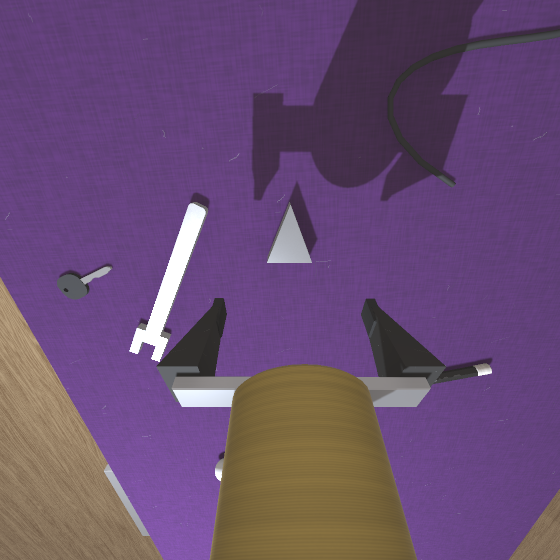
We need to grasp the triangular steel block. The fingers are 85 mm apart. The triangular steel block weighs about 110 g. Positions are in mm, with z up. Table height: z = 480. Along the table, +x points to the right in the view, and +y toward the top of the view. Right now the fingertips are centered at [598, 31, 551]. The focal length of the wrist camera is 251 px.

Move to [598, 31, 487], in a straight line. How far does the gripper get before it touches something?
All the way
